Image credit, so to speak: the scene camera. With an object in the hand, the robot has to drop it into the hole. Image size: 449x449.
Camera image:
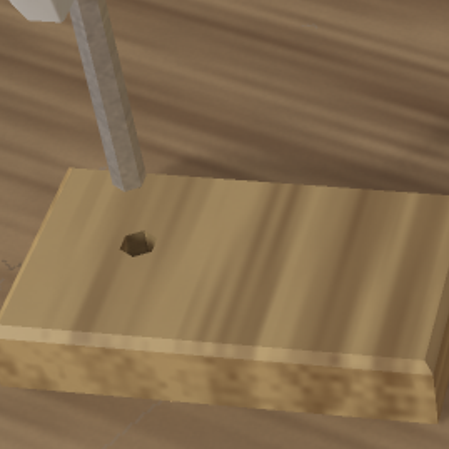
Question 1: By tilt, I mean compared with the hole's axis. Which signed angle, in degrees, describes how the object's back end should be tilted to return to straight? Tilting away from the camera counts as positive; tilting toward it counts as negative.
+2°
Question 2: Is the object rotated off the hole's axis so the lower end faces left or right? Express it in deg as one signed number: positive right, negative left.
1
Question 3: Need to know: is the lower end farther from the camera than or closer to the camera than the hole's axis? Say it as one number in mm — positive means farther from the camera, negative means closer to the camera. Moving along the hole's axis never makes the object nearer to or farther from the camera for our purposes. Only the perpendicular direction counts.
-0.3
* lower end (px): [129, 181]
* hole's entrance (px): [138, 243]
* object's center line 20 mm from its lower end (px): [105, 78]
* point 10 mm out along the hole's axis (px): [127, 193]
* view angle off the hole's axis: 48°
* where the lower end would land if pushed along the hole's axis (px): [143, 244]
